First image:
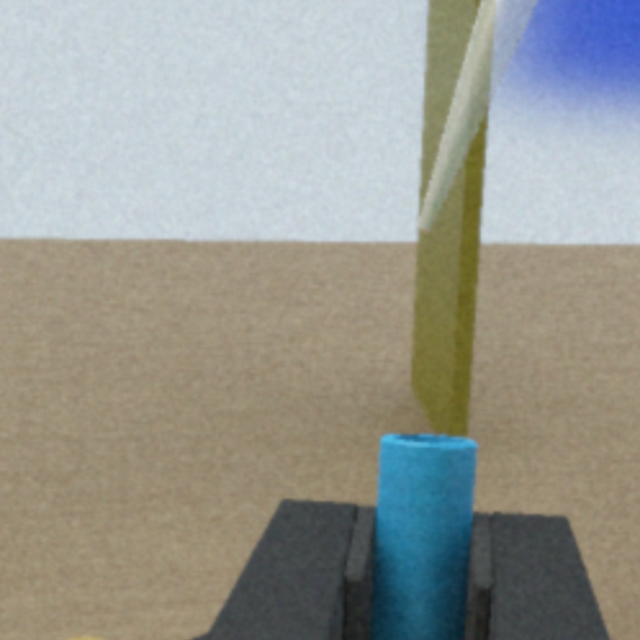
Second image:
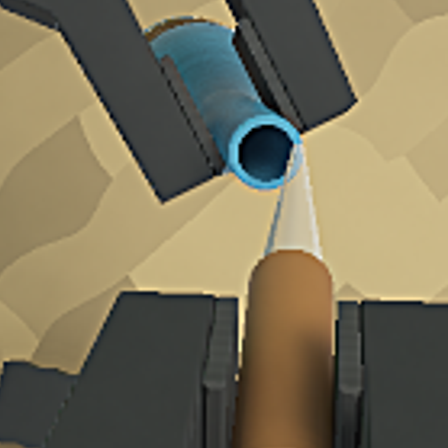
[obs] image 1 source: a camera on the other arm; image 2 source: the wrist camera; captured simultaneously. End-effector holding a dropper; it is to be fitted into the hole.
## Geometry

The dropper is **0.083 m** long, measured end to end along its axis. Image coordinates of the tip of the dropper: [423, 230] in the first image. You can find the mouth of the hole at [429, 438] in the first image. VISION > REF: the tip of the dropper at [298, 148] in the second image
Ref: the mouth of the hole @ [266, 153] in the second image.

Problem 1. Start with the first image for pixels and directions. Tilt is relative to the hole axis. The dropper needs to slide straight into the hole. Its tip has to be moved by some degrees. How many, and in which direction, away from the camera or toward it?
8 degrees, away from the camera.
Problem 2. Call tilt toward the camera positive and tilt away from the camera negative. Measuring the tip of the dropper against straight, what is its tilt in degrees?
+8°
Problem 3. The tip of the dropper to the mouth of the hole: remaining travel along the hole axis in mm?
24 mm
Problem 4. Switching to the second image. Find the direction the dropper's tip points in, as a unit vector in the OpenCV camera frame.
[0.01, -0.46, 0.89]
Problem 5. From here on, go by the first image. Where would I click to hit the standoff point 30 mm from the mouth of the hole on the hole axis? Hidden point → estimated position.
[444, 185]
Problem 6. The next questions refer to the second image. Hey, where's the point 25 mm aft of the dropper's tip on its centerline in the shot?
[294, 225]
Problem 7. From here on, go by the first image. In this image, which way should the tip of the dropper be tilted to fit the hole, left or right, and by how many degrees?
Right, 17 degrees
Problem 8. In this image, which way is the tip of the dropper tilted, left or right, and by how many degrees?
Left, 17 degrees
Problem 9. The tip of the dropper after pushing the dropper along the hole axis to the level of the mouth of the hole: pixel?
[411, 440]
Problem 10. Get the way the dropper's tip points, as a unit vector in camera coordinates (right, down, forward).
[-0.34, 0.94, -0.03]
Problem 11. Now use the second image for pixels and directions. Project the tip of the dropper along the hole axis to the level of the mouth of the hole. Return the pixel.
[268, 127]
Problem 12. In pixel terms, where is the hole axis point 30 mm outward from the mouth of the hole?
[303, 184]
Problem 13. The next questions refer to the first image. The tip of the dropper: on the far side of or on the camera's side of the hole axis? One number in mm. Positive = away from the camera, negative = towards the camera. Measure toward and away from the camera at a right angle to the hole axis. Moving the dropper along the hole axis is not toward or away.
-3
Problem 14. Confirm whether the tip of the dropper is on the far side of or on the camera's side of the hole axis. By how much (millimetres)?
Camera's side, 3 mm
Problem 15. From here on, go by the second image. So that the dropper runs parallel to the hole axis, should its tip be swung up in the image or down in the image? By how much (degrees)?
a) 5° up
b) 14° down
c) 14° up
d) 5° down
b
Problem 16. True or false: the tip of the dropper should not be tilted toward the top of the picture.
True
